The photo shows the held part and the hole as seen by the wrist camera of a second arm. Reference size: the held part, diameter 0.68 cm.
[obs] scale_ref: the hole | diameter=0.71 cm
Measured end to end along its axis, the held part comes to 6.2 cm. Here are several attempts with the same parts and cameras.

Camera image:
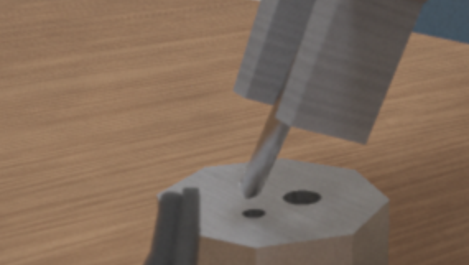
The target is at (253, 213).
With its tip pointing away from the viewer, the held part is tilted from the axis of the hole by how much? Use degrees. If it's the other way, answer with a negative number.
30
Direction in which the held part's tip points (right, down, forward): [-0.26, 0.65, 0.72]

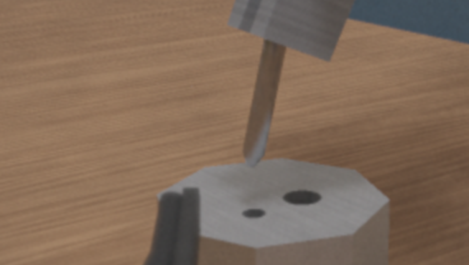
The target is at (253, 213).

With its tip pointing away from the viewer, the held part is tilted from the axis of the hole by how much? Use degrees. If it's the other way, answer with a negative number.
-3
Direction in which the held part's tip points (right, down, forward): [-0.18, 0.95, 0.26]

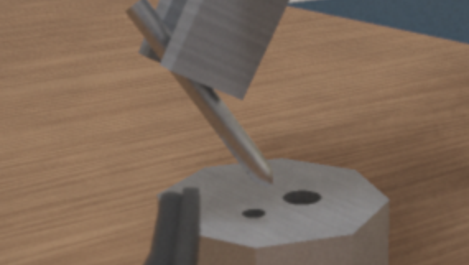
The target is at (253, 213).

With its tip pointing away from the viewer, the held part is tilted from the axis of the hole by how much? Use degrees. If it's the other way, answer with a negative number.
-4
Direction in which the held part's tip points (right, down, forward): [0.59, 0.79, 0.19]
